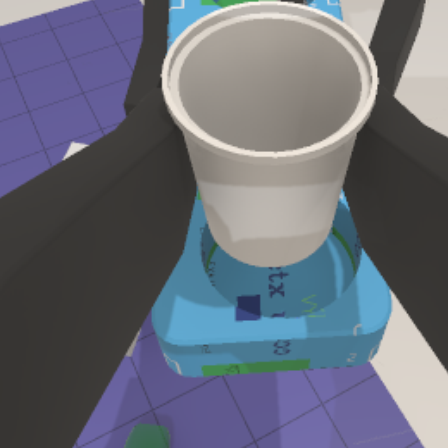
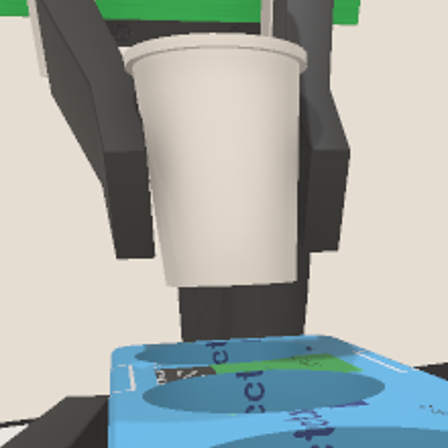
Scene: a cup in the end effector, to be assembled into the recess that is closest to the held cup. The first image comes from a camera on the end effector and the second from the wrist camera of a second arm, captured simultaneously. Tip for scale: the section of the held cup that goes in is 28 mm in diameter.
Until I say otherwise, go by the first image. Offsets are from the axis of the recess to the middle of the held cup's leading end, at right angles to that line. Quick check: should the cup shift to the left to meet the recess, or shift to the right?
It should shift to the right.
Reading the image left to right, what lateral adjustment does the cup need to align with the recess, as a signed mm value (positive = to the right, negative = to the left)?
+3 mm
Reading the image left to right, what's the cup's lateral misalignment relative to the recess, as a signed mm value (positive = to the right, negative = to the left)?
-3 mm
